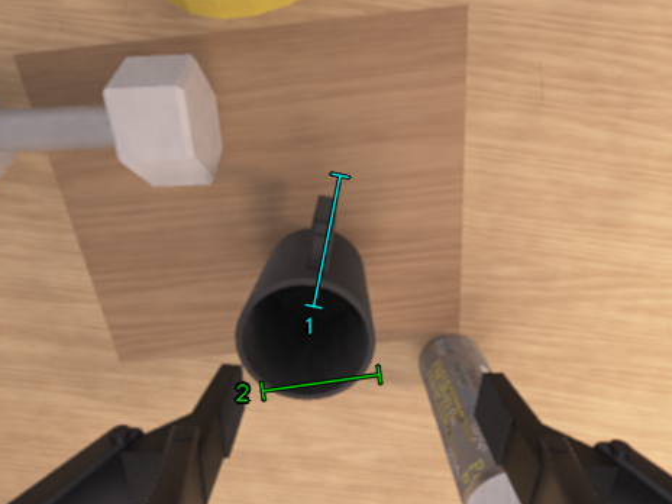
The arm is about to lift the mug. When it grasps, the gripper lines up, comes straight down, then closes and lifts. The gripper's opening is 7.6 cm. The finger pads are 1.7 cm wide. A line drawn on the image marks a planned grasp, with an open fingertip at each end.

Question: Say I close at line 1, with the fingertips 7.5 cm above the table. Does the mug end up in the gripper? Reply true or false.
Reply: true
